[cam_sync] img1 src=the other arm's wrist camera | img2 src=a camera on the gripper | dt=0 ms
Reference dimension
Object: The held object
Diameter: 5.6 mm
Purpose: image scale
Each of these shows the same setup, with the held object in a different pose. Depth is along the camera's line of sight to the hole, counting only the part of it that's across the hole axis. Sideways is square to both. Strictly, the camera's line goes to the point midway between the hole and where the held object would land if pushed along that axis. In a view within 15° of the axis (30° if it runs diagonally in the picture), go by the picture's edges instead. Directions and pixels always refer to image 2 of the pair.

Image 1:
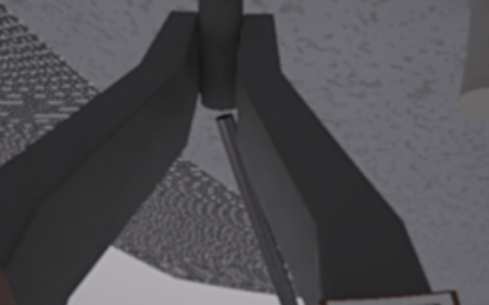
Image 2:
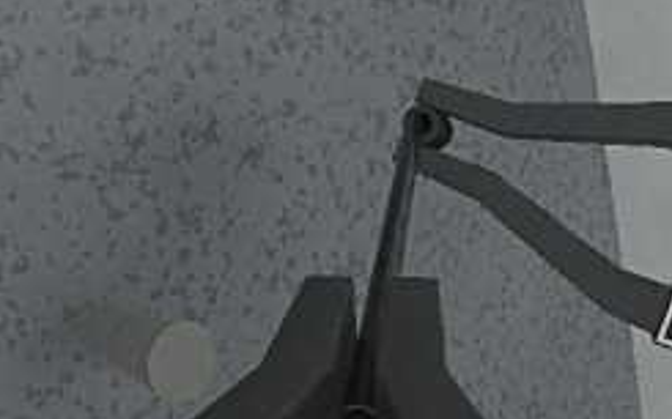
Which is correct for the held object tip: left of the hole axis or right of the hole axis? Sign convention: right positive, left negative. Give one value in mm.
-1

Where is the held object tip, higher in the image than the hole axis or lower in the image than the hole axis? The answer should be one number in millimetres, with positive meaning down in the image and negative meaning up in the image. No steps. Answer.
0
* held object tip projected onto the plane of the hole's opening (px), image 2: (416, 123)
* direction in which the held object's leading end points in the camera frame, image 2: [-0.04, -0.21, 0.98]

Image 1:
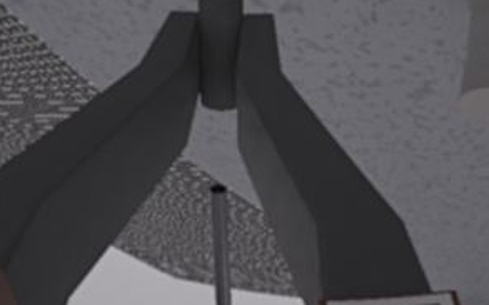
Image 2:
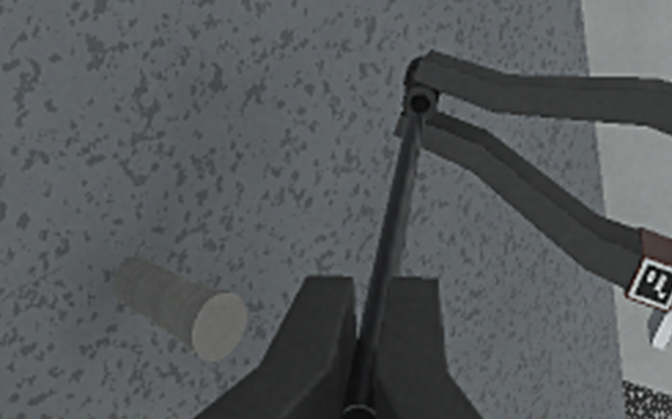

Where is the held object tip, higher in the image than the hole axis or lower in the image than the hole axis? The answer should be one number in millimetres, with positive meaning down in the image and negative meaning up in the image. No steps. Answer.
-2
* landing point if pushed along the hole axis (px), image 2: (419, 98)
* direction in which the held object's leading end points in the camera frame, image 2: [-0.04, -0.21, 0.98]

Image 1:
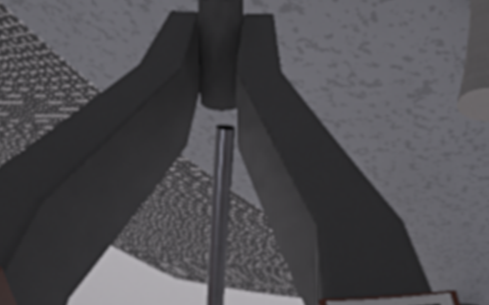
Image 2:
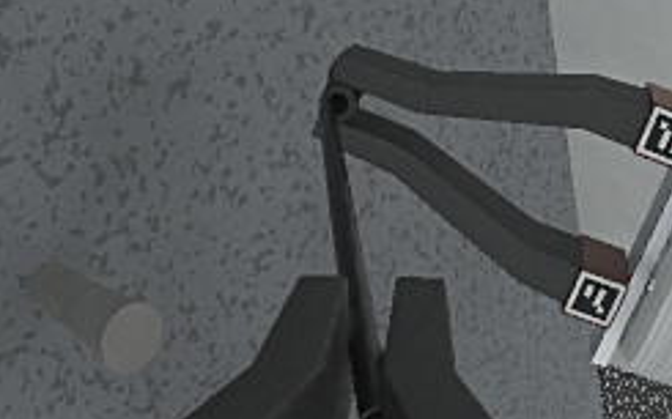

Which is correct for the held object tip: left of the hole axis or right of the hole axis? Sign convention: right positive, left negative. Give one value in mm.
-2
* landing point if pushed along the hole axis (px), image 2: (331, 103)
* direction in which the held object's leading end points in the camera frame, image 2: [-0.21, -0.23, 0.95]

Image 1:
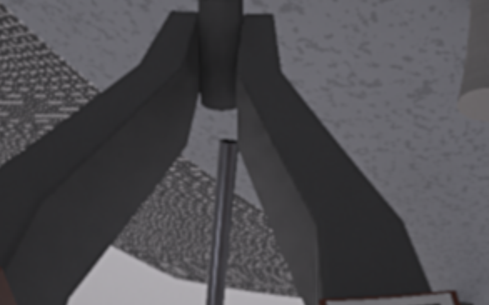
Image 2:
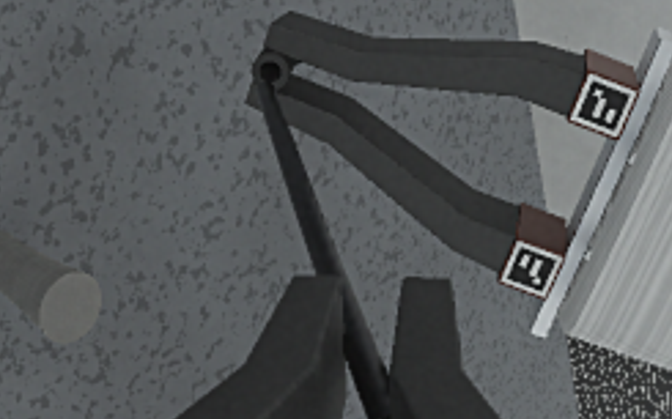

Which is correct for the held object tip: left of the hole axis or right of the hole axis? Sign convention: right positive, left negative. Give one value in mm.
+1

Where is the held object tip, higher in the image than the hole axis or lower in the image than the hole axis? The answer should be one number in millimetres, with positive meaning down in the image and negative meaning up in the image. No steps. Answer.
+2
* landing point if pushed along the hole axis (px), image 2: (272, 79)
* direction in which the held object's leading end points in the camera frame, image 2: [-0.33, -0.28, 0.90]
